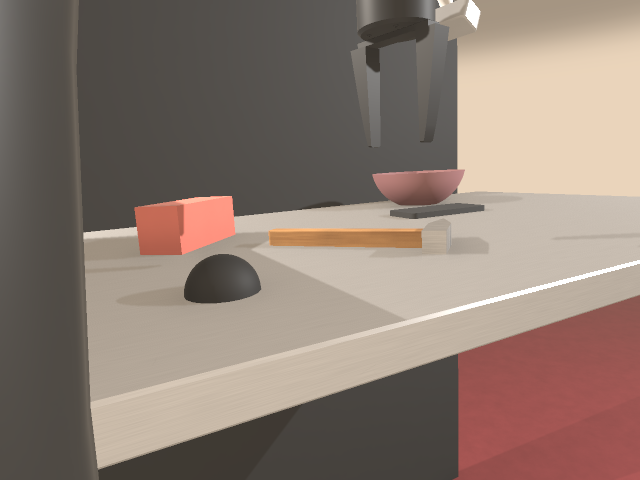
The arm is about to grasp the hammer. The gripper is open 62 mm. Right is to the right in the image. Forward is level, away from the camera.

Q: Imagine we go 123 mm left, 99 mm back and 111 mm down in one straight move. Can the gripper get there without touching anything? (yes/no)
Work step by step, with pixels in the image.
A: Path of the gripper's tip: (398, 145) to (275, 284)
Height above the table: 105 mm to -6 mm
After 184 mm, a finger hits the table at (302, 284).
Answer: no
